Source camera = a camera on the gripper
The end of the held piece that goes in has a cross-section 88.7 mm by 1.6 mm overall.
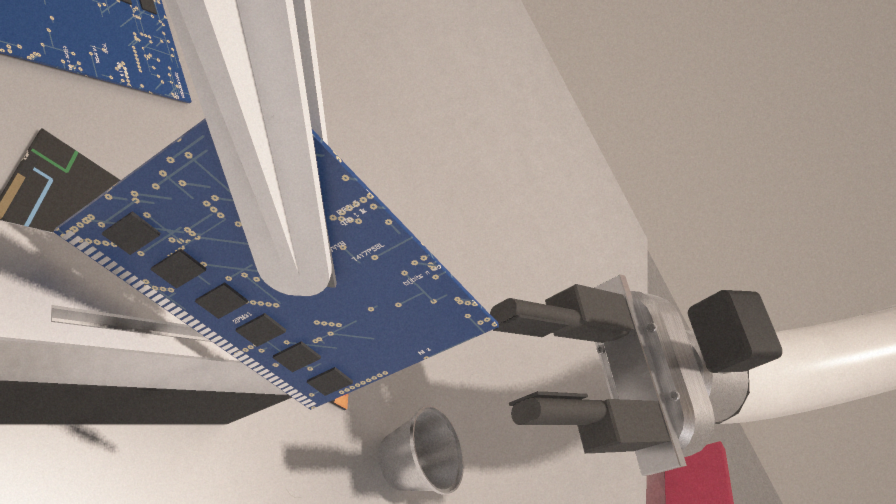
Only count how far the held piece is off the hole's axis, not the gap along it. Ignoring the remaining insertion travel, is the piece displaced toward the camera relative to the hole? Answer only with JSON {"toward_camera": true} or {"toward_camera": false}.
{"toward_camera": true}

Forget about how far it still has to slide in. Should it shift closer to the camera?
No

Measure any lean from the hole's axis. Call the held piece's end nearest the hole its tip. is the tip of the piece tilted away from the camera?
no

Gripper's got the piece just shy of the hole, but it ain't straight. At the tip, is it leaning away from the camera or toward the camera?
Toward

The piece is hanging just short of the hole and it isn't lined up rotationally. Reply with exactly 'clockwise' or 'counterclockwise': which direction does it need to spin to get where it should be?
counterclockwise

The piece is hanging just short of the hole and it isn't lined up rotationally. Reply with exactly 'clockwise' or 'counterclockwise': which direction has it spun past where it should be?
clockwise

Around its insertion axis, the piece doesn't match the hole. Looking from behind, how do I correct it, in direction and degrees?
Counter-clockwise by 27°
